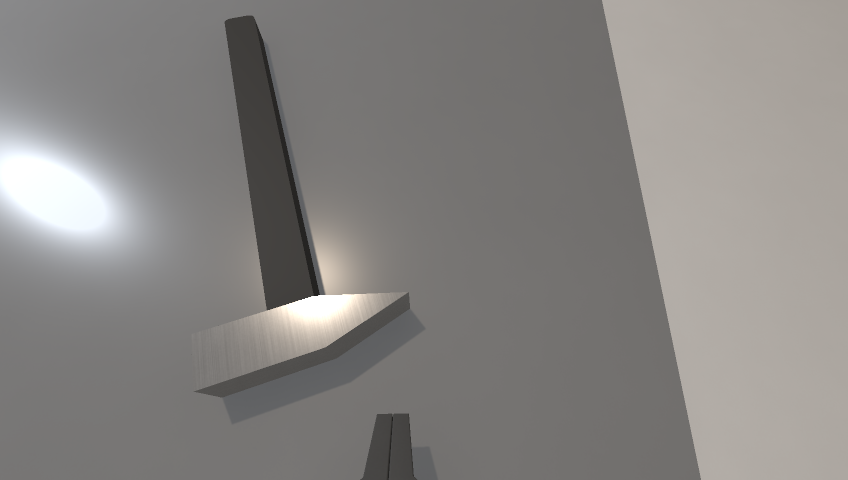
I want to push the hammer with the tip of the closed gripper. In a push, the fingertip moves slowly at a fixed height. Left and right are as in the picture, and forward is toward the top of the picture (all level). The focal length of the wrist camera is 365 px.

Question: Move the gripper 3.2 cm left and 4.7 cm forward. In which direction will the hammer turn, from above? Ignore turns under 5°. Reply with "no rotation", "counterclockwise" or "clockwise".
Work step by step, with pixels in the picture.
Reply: The push goes from (393, 430) to (326, 311).
In the picture, it goes mostly up.
The center of mass is at (287, 301). Projected to the push's height, it's at (282, 296).
The push's line passes right of the center of mass.
Pushing up, right of the center of mass, turns it counterclockwise.
Answer: counterclockwise

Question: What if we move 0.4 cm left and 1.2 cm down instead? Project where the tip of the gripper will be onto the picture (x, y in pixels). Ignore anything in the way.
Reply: (386, 430)

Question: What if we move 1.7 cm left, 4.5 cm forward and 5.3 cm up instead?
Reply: (333, 266)

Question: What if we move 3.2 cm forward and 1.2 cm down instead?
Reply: (398, 351)

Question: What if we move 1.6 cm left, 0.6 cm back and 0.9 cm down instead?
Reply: (354, 447)
